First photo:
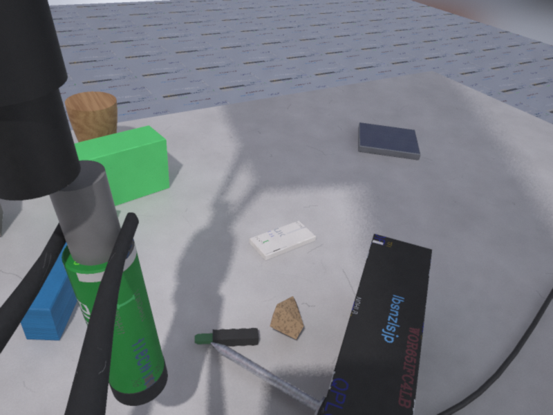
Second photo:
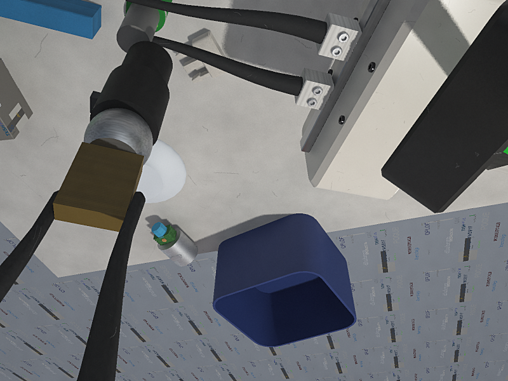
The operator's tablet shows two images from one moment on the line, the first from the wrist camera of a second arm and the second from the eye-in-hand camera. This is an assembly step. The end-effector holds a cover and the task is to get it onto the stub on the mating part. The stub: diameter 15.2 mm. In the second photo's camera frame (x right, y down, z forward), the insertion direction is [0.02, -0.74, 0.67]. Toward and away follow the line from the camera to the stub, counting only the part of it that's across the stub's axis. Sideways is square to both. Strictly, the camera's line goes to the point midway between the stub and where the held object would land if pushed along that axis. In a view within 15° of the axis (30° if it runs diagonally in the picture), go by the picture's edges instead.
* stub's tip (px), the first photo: (75, 174)
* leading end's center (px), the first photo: (34, 176)
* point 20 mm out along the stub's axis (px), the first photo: (53, 104)
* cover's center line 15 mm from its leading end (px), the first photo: (14, 118)
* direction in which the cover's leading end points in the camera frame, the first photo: [-0.01, 0.81, 0.58]
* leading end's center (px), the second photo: (150, 62)
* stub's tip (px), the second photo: (133, 40)
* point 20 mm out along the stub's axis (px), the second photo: (123, 65)
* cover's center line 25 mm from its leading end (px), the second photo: (137, 93)
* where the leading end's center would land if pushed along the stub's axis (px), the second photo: (152, 55)
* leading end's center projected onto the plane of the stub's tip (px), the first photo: (41, 194)
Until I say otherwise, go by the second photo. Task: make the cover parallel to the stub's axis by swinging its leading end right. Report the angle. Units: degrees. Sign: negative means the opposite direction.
-1
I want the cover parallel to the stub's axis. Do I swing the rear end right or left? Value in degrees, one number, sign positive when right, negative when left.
+1
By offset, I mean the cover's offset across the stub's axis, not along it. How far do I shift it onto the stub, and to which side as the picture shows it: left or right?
10 mm to the left
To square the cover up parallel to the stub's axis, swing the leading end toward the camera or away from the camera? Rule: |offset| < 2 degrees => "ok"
ok
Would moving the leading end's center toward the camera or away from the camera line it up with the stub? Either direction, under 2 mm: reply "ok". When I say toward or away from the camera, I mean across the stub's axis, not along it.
toward
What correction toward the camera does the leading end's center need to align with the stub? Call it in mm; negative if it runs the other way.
+3
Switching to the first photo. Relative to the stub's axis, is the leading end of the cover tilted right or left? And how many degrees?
left, 1 degree
